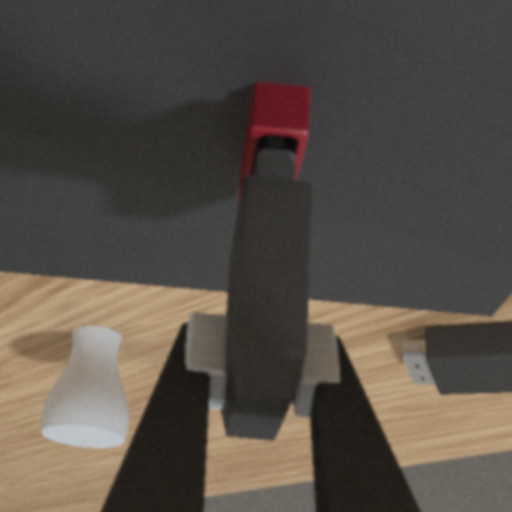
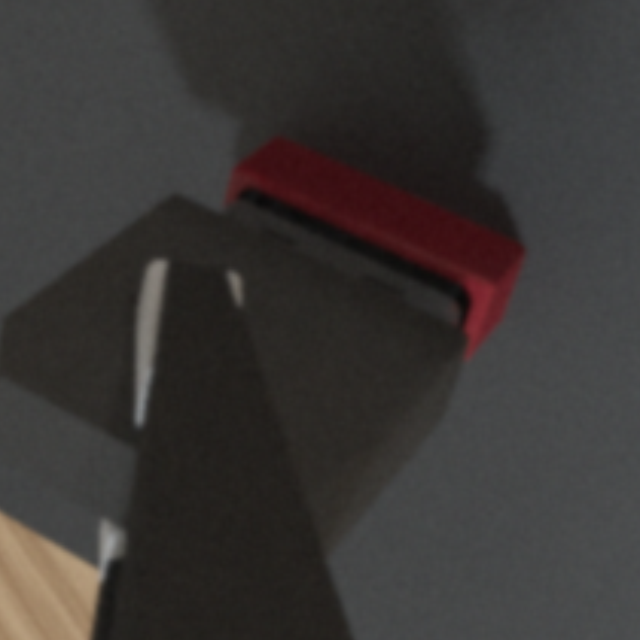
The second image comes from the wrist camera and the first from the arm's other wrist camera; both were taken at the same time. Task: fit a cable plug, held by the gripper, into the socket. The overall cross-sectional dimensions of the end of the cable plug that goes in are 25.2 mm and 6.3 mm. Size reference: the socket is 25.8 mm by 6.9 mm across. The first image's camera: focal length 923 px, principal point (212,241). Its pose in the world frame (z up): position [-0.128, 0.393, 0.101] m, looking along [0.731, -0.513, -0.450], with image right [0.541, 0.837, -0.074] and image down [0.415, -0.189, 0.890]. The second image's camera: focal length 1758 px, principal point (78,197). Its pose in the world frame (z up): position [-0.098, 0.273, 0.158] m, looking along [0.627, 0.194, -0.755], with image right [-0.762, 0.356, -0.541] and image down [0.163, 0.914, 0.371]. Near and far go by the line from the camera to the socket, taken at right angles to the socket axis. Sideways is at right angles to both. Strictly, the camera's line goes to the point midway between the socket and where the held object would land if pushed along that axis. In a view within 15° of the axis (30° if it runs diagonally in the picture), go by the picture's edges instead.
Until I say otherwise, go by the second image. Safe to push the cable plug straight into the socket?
Yes. It's lined up and straight, so slide it straight in.
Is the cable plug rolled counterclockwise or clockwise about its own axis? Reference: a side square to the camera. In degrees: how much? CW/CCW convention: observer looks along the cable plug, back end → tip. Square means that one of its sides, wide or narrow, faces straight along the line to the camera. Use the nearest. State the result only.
counterclockwise, 25°
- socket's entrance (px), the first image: (270,175)
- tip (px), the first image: (269,188)
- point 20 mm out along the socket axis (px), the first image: (264,280)
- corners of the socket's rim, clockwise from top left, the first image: (258,132), (300,136), (281,212), (244,209)
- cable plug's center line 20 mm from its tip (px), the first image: (263,294)
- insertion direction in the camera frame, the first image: [0.07, -0.89, 0.45]
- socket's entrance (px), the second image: (347,262)
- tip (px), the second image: (336,273)
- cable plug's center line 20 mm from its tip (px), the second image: (238,365)
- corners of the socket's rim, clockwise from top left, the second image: (240,180), (478,290), (457,349), (225,237)
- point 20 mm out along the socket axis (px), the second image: (250,352)
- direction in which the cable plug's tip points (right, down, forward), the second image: [0.54, -0.37, 0.75]
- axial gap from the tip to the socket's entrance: 3 mm
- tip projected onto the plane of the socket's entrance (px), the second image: (348,262)
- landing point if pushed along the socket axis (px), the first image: (270,175)
